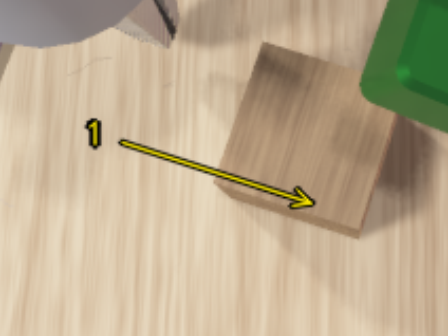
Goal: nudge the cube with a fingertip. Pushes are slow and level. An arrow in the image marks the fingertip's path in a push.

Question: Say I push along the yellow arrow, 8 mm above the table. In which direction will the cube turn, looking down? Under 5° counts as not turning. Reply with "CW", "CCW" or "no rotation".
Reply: CCW
